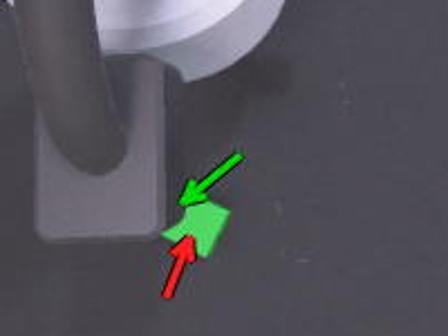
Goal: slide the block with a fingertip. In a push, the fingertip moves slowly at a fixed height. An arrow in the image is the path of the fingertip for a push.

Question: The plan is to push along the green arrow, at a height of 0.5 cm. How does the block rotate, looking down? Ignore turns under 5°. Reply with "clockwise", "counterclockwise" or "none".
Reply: counterclockwise
